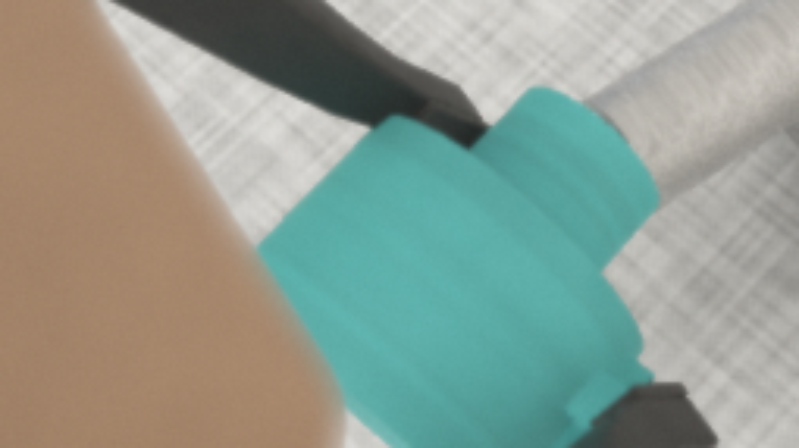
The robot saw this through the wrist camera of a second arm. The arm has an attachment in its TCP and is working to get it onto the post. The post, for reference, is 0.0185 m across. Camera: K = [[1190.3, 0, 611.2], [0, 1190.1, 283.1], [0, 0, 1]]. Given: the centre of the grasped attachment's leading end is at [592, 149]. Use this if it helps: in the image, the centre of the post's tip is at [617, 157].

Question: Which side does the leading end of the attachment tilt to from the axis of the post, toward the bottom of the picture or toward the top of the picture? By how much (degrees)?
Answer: 15° up

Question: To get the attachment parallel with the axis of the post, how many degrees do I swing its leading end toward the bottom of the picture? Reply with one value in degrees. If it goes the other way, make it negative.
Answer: 15
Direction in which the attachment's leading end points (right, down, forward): [0.63, -0.73, 0.25]
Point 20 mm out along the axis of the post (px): [495, 234]
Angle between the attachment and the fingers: 66°

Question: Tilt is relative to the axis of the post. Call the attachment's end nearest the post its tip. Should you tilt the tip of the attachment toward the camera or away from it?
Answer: toward
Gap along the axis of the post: 3 mm
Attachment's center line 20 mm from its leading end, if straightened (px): [466, 228]
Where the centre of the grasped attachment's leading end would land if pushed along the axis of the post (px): [612, 137]
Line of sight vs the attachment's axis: 71°
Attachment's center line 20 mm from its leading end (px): [494, 257]

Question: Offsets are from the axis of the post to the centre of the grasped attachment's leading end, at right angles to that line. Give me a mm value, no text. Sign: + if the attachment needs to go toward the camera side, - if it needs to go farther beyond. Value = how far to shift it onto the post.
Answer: -4

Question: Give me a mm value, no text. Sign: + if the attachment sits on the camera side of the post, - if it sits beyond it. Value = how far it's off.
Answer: 4
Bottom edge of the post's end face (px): [652, 214]
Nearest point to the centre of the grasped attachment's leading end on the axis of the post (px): [597, 170]
